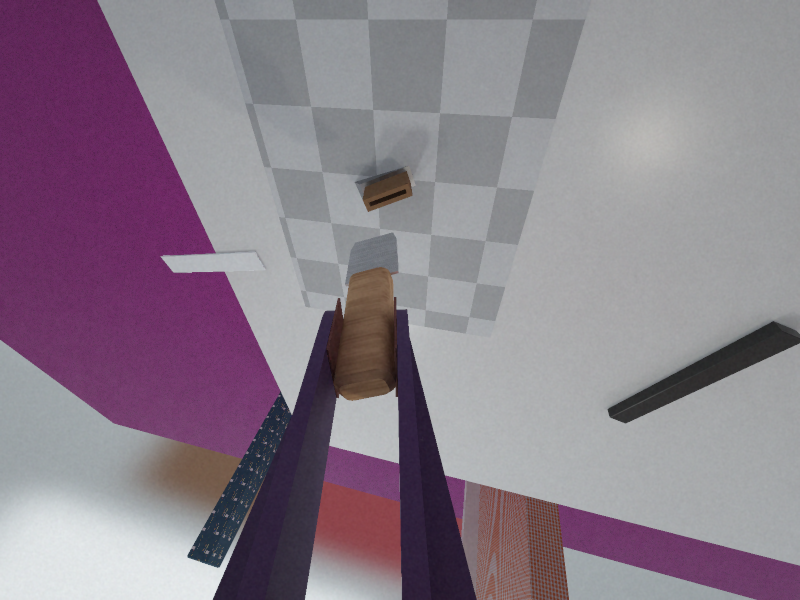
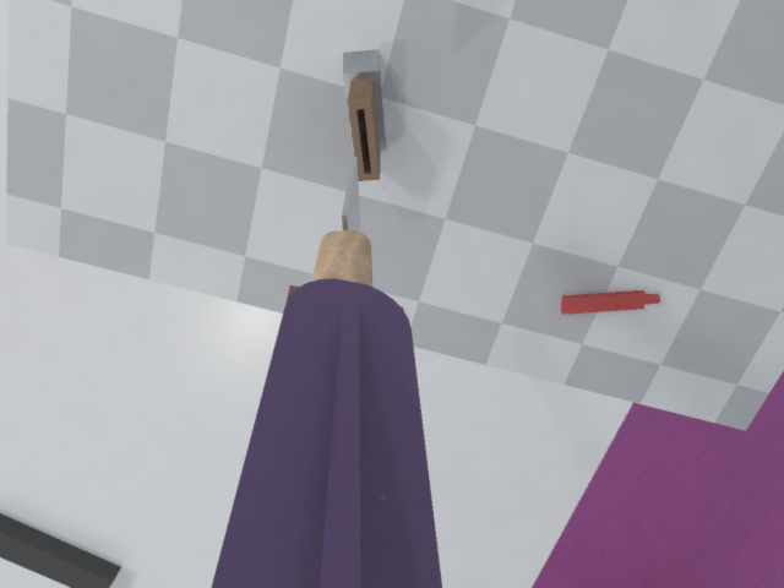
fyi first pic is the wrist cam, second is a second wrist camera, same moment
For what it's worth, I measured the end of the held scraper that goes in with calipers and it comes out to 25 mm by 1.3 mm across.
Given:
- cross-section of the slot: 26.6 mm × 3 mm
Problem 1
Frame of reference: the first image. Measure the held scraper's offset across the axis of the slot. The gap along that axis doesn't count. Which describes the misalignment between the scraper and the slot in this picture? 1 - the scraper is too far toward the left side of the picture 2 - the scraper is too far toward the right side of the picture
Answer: 1
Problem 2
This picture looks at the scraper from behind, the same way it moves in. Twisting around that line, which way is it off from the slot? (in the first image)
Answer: Clockwise.
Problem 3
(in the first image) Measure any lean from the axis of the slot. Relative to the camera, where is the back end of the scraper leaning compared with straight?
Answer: Away from the camera
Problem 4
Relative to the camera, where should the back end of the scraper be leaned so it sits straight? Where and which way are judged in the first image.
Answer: Toward the camera
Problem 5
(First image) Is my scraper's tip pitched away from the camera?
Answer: No.
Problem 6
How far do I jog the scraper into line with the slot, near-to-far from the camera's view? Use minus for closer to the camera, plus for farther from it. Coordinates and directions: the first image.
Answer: -3 mm
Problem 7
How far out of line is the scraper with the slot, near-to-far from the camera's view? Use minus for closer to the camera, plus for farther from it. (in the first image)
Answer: +3 mm
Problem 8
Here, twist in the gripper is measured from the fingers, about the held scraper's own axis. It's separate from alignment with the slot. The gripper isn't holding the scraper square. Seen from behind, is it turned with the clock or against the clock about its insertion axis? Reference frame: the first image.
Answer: It's turned against the clock.
